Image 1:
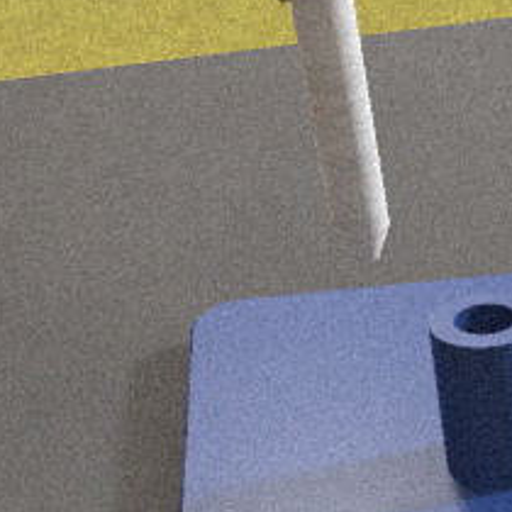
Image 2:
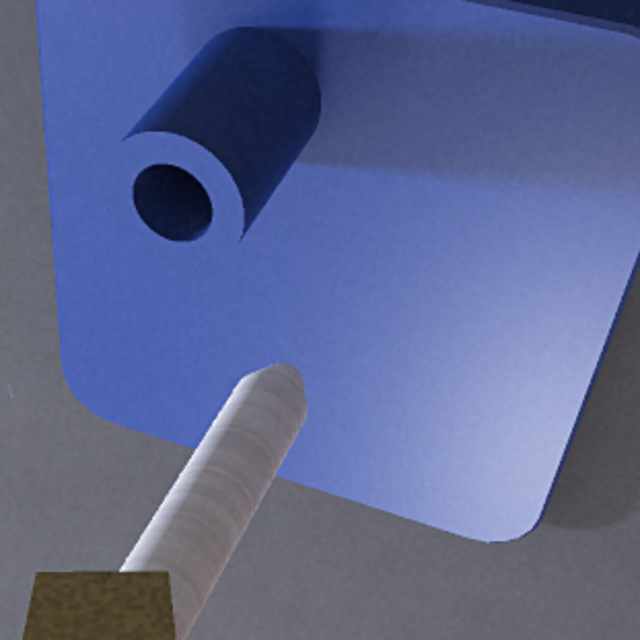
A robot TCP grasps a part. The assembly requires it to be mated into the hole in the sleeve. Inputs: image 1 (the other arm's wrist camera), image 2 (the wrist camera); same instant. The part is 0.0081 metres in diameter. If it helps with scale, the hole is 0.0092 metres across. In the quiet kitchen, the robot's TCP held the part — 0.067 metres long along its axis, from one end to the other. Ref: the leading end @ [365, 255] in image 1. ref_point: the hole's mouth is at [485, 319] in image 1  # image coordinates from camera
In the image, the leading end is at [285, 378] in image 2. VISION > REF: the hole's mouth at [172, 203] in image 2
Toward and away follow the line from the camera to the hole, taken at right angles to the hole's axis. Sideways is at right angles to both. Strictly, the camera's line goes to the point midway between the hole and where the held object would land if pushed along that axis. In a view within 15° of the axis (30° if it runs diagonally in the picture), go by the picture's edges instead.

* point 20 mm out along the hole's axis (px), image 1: [470, 186]
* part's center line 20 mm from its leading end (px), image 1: [343, 128]
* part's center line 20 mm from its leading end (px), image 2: [219, 491]
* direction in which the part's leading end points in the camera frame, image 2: [0.40, -0.65, 0.65]
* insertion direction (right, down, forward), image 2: [0.41, -0.69, 0.59]
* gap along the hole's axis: 4.2 mm
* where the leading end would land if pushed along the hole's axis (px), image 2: [298, 355]
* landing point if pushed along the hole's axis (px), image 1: [369, 281]

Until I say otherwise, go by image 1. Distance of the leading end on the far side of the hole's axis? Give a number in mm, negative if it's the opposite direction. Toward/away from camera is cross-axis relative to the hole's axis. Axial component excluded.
15.1

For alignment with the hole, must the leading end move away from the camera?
no

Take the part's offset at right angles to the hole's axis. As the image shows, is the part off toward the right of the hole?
No

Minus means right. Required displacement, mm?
-15.7 mm

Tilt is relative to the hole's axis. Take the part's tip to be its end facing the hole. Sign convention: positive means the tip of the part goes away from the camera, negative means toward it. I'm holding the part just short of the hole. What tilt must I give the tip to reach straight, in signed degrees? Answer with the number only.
-4.5

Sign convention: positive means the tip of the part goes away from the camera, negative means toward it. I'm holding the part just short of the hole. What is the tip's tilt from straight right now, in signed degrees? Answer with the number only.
4.5

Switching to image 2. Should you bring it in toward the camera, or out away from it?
In toward the camera
